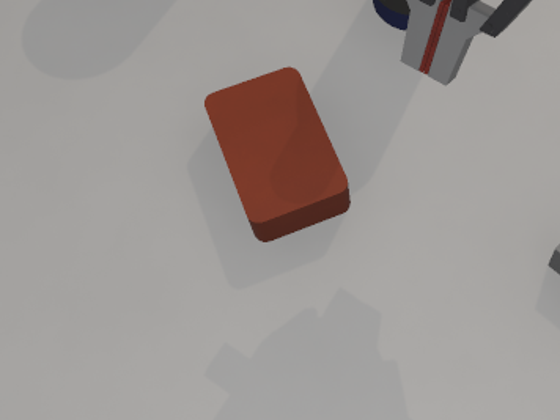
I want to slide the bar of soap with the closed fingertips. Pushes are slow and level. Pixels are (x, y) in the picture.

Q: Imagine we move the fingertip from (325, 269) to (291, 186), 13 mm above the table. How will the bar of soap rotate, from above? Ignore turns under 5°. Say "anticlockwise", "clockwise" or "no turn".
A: no turn
